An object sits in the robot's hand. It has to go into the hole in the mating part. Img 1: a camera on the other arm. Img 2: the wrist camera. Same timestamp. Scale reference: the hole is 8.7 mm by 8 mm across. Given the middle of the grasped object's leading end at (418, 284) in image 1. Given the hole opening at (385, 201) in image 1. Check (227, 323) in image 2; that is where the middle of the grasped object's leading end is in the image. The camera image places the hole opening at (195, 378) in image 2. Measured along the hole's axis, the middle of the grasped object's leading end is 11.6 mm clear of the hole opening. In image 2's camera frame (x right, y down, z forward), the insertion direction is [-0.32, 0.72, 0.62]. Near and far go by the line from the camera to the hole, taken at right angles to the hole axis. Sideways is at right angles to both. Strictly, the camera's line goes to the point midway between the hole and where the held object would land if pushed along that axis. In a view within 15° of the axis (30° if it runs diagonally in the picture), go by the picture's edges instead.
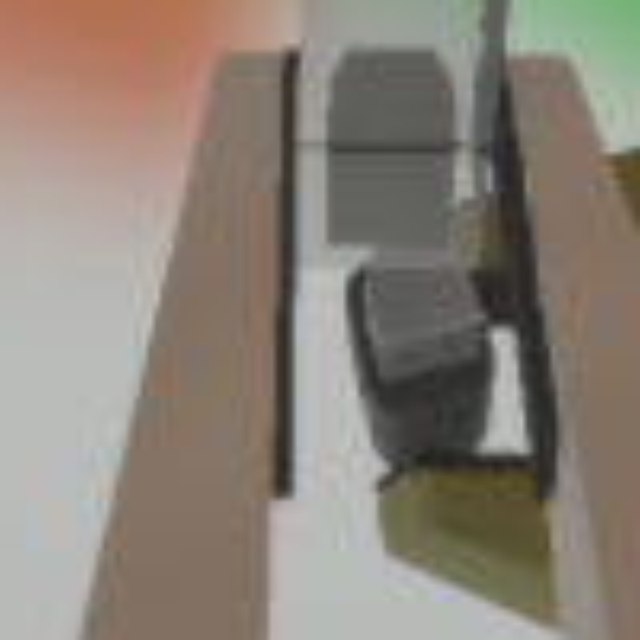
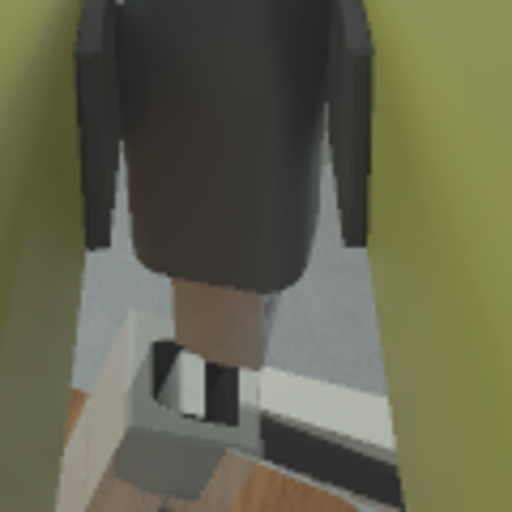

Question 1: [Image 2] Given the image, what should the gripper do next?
Swing the object's back end 16.2° right and 11.4° farther from the camera, pivoting on its tip. Turn it 13.7° counterclockwise, as seen from its back end. Shift the object 3 mm farther from the camera. Then push it straight in.
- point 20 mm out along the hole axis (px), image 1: (374, 360)
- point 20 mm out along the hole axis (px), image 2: (274, 231)
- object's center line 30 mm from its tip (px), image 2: (224, 63)
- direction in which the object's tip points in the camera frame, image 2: [0.01, 0.71, 0.71]
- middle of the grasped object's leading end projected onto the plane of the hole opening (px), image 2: (183, 405)
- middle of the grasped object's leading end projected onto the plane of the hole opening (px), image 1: (426, 189)

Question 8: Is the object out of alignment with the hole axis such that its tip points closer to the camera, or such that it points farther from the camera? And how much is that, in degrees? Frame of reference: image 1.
closer, 19.6°

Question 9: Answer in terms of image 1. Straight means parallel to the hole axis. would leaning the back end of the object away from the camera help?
no
